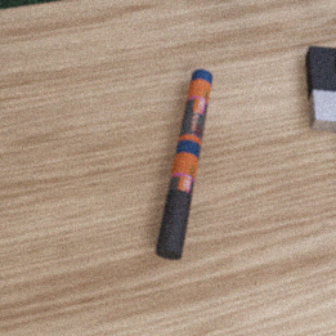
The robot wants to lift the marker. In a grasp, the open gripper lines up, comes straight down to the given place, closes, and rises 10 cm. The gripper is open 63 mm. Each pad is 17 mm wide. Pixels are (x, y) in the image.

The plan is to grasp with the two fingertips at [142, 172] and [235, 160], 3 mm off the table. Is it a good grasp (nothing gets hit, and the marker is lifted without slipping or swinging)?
Yes.
